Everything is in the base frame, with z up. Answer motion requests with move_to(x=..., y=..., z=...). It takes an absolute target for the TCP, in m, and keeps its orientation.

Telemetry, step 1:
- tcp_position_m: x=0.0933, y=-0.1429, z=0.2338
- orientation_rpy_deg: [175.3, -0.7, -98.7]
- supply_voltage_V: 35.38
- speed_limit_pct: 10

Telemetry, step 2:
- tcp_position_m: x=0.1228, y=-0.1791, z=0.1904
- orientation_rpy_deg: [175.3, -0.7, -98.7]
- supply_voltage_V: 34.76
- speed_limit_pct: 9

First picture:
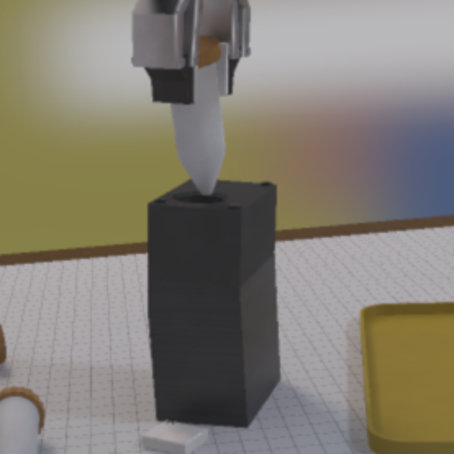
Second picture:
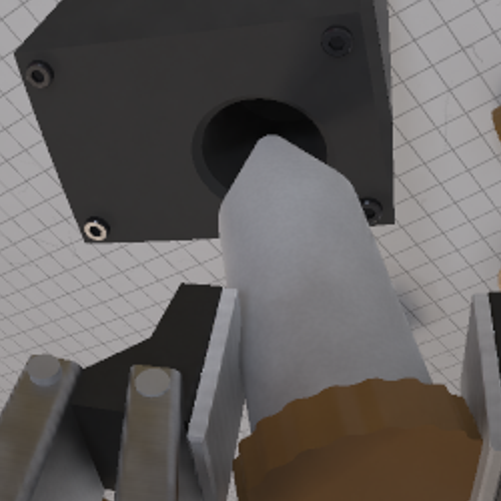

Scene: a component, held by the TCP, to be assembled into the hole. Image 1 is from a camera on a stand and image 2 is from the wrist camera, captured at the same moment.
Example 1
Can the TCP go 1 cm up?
move_to(x=0.1228, y=-0.1791, z=0.2004)
